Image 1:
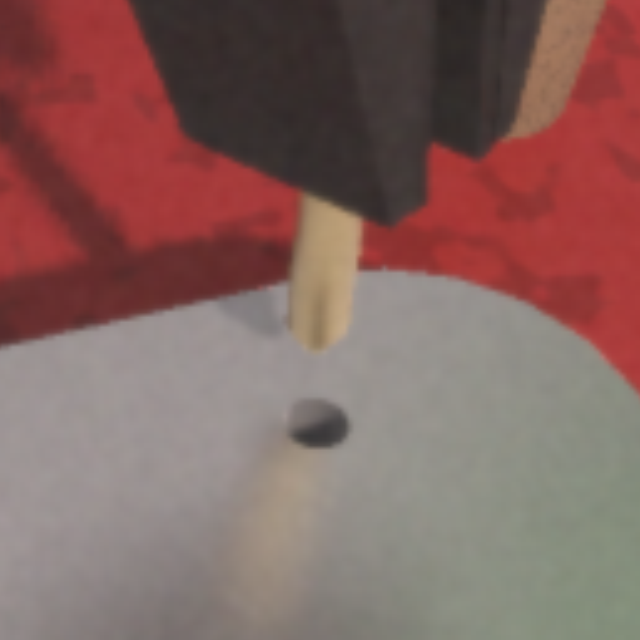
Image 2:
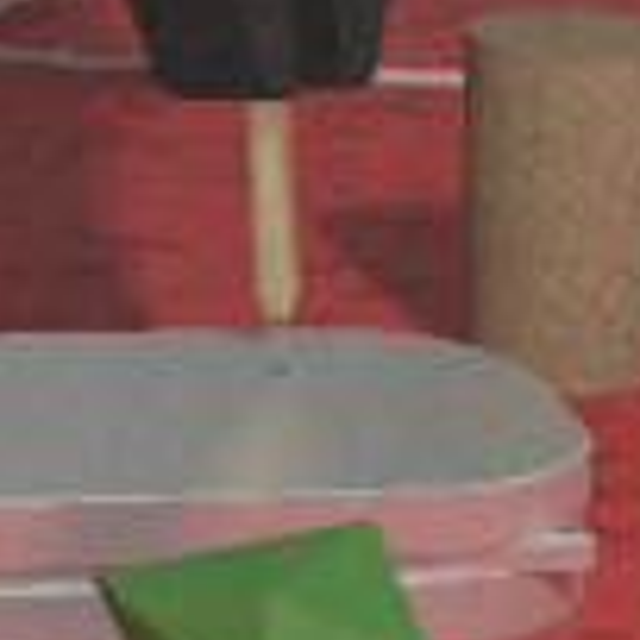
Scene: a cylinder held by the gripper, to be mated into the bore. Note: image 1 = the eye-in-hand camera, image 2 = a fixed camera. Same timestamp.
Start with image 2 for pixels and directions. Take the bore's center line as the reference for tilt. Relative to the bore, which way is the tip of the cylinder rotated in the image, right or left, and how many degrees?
Right, 5 degrees

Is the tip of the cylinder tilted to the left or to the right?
The tip is tilted to the right.

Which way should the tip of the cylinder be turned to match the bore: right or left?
Left

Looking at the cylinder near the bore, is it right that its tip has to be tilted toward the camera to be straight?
Yes

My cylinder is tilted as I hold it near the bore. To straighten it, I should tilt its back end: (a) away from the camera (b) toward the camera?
a

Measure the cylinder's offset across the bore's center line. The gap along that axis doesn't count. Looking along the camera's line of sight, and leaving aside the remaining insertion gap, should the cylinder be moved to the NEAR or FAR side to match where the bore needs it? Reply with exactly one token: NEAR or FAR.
NEAR

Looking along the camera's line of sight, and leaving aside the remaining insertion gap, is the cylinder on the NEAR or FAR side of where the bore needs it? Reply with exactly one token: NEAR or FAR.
FAR
